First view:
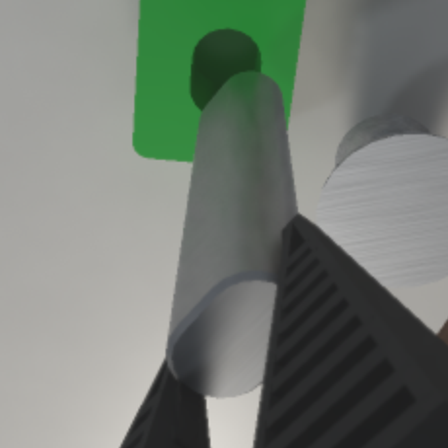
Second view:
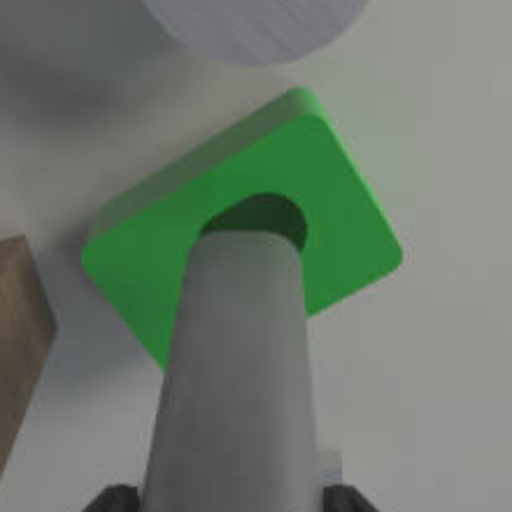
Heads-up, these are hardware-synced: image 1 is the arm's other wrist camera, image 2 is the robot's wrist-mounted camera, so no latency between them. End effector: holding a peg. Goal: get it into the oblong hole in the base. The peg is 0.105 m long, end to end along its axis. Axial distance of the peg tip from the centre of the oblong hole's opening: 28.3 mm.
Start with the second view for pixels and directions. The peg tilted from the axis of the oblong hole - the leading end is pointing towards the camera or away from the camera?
Towards

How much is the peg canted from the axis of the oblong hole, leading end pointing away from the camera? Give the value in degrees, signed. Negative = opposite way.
-2
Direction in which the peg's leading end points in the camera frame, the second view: [0.03, -0.42, 0.91]
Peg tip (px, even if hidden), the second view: (243, 264)
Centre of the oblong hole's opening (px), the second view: (251, 240)
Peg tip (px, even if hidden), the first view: (240, 111)
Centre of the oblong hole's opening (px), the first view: (225, 74)
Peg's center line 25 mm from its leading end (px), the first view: (240, 146)
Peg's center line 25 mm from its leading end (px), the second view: (241, 311)

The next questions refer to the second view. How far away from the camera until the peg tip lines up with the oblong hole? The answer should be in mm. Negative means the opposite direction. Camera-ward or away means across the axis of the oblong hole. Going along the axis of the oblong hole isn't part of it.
4.8

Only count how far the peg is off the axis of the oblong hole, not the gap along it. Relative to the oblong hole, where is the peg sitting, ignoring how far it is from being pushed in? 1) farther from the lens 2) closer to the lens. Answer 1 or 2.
2

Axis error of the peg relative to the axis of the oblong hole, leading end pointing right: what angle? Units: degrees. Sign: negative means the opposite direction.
2

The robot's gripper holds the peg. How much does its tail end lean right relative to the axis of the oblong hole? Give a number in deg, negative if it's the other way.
-2
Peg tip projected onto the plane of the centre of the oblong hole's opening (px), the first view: (240, 76)
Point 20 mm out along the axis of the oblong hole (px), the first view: (224, 98)
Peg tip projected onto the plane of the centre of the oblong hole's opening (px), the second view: (242, 225)

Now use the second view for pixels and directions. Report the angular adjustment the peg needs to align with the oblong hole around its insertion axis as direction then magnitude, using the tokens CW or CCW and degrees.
CCW 32

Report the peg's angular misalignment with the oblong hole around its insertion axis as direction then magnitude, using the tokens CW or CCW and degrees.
CW 32

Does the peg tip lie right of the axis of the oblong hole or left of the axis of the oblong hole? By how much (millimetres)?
2.5 mm left

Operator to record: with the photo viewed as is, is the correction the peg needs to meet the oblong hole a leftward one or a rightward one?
Rightward
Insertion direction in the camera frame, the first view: [0.00, -0.39, 0.92]
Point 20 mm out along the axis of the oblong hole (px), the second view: (252, 268)
